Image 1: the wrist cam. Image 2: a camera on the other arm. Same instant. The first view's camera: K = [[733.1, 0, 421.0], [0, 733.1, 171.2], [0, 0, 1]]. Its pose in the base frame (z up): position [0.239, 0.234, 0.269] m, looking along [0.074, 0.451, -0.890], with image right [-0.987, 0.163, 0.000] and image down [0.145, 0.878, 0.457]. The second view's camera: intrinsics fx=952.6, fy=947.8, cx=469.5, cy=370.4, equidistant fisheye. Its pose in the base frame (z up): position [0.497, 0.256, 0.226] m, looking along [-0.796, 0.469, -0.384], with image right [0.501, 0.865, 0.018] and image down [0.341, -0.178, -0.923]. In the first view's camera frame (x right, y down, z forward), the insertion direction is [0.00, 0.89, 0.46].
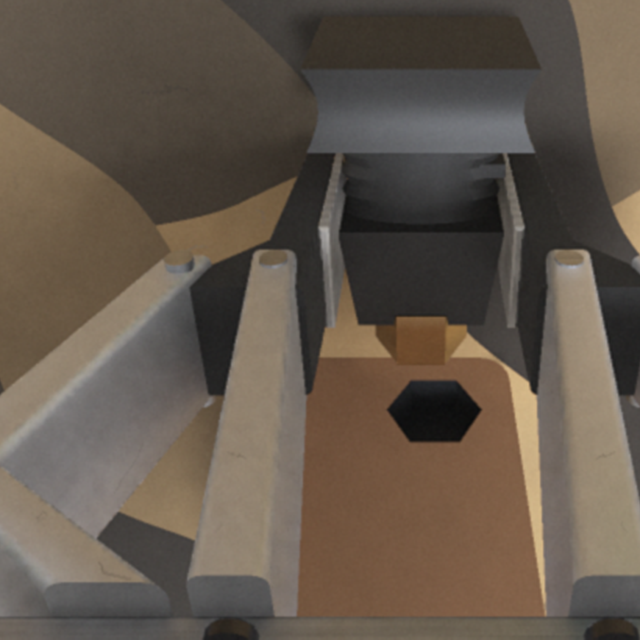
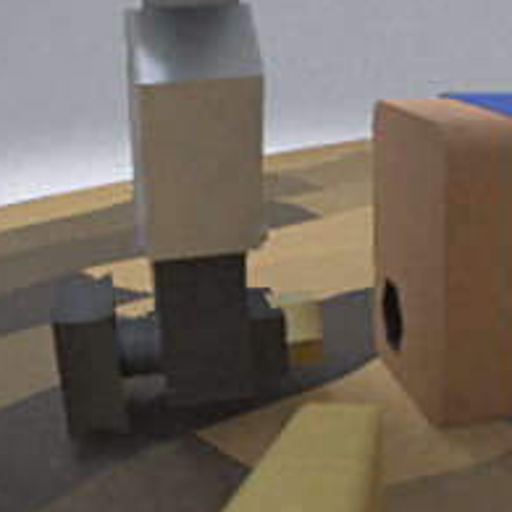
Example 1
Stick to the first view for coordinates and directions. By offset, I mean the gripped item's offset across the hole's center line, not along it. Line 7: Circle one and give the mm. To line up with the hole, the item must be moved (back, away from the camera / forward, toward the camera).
Back, away from the camera, 1 mm

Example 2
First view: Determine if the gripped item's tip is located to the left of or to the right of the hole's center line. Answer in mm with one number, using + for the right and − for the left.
-3

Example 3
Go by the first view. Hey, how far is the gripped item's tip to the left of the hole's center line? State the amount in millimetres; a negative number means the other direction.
3

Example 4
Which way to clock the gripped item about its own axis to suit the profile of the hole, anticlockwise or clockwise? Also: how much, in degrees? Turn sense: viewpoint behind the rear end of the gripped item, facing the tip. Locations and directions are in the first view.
0°
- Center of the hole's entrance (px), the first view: (434,409)
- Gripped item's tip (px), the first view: (421,339)
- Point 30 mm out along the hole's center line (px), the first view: (435,313)
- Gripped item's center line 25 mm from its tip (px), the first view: (421,250)
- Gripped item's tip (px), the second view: (317,325)
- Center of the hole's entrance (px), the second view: (391,316)
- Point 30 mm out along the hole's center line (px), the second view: (291,327)
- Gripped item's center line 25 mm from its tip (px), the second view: (230,335)
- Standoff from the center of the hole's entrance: 23 mm
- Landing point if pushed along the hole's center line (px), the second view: (395,316)
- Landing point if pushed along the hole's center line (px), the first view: (421,412)

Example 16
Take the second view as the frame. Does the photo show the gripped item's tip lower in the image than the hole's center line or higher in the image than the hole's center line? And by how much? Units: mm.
0 mm

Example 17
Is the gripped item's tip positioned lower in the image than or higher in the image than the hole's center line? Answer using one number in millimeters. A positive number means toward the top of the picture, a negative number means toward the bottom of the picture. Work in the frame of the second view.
0
